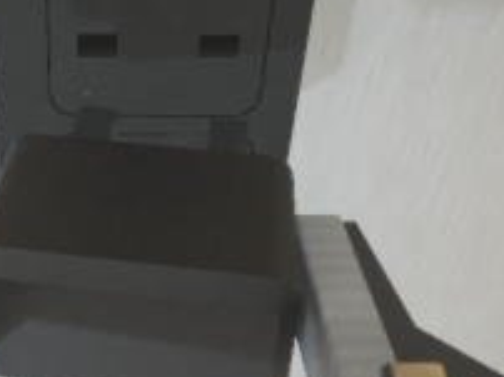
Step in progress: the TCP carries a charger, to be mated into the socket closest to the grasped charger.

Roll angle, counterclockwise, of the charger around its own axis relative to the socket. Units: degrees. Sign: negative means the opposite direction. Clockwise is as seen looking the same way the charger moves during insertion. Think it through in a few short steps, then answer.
Across its tip, its midline runs from (81, 113) to (247, 127)
Matched to the socket, that would run from (81, 111) to (247, 129)
So it's rolled about 1° counterclockwise
=> +1
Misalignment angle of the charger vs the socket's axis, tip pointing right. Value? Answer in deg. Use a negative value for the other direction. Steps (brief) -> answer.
Tip at (163, 120)
30 mm back along its center line: (140, 256)
If it were straight, that would be at (176, 258)
The difference has a component of 36.1 px left
At about 7.33 px/mm, that's 36.1 / 7.33 = 4.9 mm
Its back end leans asin(4.9 / 30) = 9° that way, so its tip points right
=> +9
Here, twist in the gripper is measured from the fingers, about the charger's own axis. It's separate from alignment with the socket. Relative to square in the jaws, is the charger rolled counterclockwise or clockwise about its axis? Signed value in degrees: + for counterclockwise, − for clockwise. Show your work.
Across its tip, its midline runs from (81, 113) to (247, 127)
Square in the fingers, that would run from (81, 113) to (247, 128)
So it's rolled about 0°
=> 0
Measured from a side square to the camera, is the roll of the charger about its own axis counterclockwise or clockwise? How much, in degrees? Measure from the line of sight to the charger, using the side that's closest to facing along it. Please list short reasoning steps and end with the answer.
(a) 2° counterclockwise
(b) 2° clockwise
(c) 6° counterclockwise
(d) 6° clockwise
Across its tip, its midline runs from (81, 113) to (247, 127)
Square to the camera, that would run from (81, 106) to (245, 135)
So it's rolled about 6° counterclockwise
=> c
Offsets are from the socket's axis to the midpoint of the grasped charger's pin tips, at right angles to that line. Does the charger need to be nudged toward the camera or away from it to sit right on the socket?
Toward it
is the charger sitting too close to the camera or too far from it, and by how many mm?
too far from the camera, 5.9 mm
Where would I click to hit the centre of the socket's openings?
(158, 46)
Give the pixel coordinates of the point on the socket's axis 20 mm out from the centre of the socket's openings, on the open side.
(165, 114)
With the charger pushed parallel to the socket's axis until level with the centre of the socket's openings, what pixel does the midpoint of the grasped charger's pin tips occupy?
(158, 73)
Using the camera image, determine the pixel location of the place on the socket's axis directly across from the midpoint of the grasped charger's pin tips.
(163, 92)
